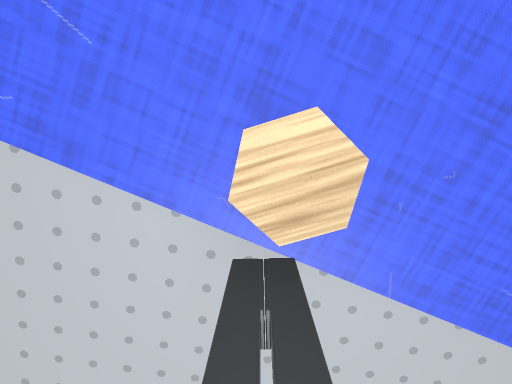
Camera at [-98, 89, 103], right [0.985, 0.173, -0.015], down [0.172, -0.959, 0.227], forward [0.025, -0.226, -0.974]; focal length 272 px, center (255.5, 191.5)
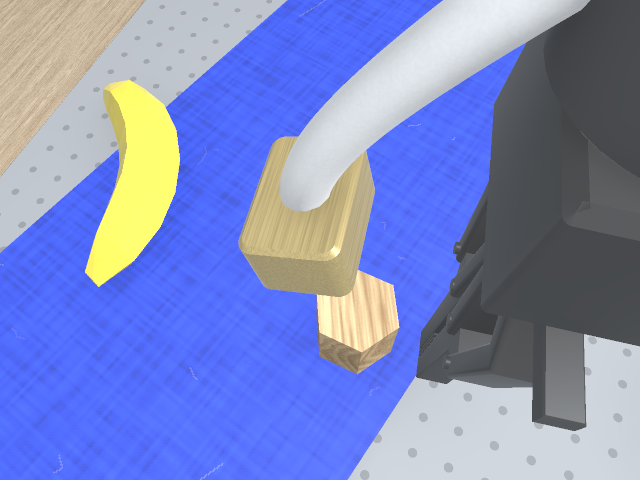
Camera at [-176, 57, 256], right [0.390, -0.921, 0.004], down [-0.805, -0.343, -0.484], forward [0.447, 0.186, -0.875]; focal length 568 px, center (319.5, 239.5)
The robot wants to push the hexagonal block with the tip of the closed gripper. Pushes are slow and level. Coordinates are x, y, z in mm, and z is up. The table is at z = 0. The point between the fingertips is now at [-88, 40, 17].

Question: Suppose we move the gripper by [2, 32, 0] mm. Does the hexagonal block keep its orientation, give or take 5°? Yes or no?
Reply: Yes

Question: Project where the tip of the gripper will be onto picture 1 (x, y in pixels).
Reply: [286, 186]

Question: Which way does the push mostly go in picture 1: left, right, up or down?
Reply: up
